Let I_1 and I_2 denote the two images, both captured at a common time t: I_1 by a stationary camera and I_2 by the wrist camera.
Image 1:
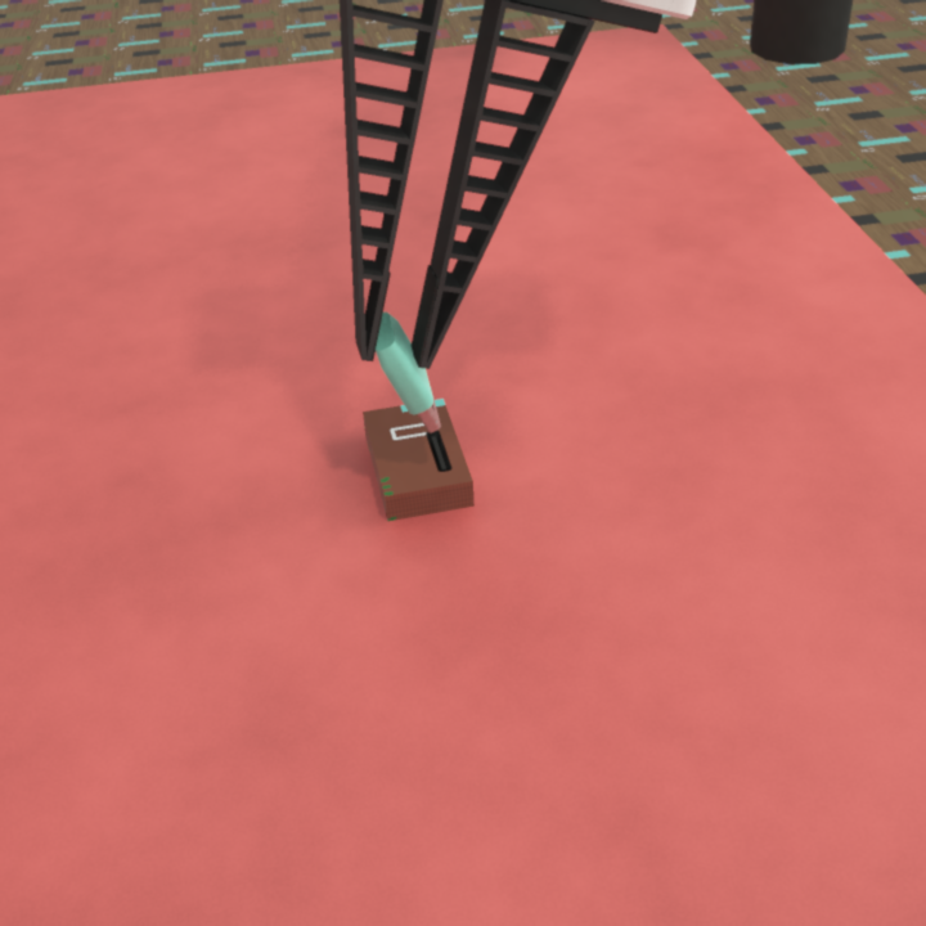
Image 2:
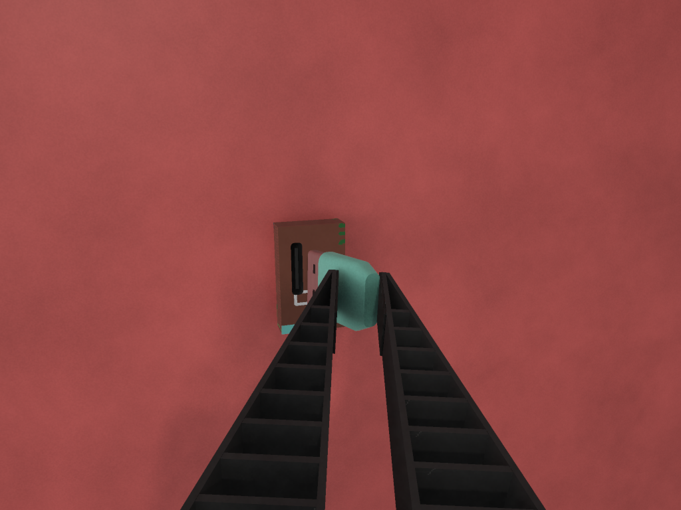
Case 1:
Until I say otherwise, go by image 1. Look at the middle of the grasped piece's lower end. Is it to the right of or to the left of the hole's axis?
left
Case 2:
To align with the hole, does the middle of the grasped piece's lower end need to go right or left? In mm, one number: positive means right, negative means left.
+2.1
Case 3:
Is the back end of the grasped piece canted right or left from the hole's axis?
left
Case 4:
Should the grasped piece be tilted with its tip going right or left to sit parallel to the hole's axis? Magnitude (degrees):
left, 21°
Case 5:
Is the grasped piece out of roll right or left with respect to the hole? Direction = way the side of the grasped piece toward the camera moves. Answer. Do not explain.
left
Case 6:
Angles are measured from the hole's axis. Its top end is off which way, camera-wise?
Toward the camera.
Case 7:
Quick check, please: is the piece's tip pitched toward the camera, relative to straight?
No
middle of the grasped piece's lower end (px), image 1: [429, 409]
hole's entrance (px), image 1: [438, 450]
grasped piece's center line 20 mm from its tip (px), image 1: [405, 369]
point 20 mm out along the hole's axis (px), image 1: [435, 405]
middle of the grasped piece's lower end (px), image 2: [312, 278]
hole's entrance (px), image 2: [297, 269]
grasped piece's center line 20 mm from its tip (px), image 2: [341, 289]
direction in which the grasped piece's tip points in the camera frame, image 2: [-0.62, -0.18, 0.76]
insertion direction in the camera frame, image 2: [-0.29, -0.25, 0.93]
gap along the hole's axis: 19.4 mm
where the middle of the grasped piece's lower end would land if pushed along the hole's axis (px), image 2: [301, 266]
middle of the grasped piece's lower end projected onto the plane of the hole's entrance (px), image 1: [433, 453]
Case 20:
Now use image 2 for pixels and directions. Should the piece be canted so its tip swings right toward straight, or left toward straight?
Right
